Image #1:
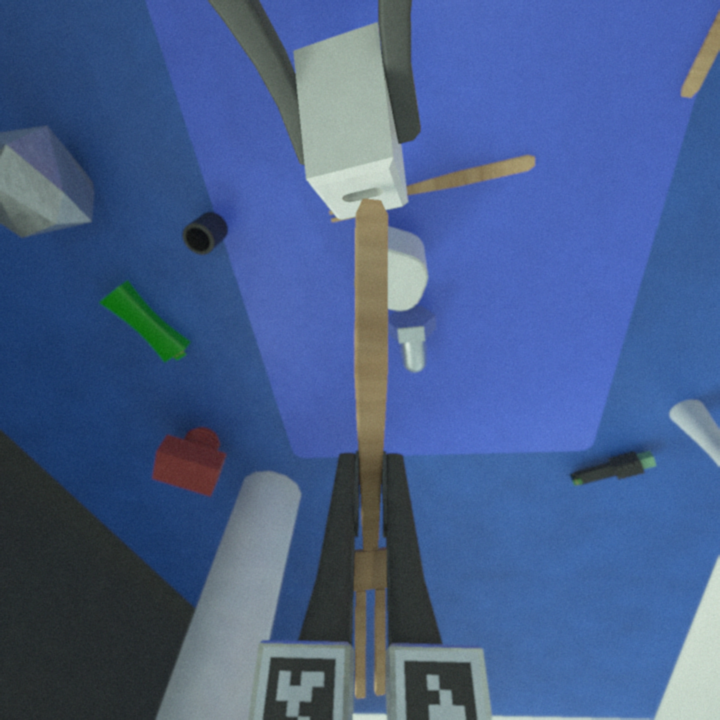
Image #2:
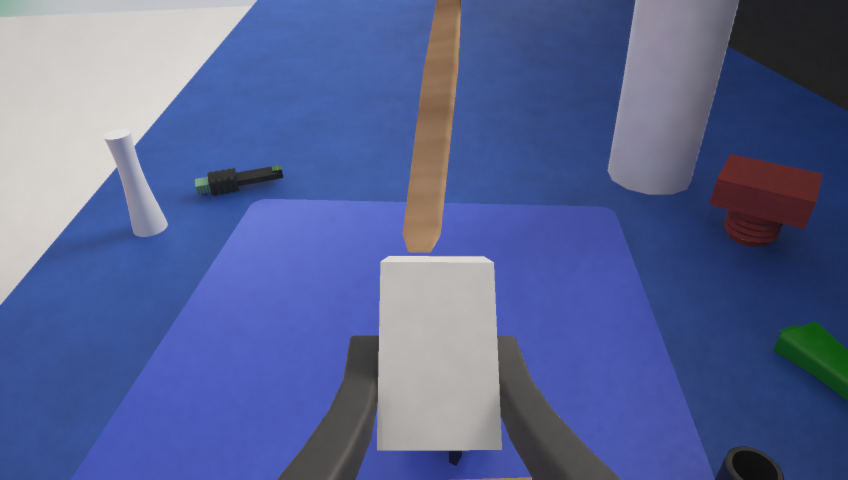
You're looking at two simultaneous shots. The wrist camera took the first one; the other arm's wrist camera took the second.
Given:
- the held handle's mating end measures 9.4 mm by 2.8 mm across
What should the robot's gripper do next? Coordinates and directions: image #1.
Tilt the held handle's tail end 6° to the right, pivoting on its leading end. Turn it 26° anticlockwise, as seen from its tail end. Shift the held handle 3 mm to the left and 3 mm away from the viewer. Then slide it straight in.
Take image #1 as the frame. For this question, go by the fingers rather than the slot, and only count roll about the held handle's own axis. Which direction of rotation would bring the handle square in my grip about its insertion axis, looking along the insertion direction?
Counterclockwise
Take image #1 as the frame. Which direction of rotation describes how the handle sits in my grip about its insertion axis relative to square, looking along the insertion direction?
Clockwise
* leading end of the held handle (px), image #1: (371, 200)
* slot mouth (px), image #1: (362, 195)
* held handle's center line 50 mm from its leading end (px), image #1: (371, 379)
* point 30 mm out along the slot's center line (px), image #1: (373, 297)
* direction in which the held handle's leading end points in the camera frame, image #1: [0.00, -1.00, 0.04]
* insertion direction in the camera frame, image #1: [-0.11, -0.99, 0.07]
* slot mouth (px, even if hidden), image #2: (432, 268)
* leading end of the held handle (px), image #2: (419, 251)
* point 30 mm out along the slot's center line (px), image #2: (430, 149)
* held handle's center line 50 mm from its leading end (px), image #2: (441, 63)
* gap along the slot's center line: 3 mm
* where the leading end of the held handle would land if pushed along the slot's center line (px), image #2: (419, 265)
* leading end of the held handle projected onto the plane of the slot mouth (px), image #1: (370, 189)
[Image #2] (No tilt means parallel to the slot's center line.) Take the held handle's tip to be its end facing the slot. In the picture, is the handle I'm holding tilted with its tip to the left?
Yes
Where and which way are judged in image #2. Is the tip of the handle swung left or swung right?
It's swung left.
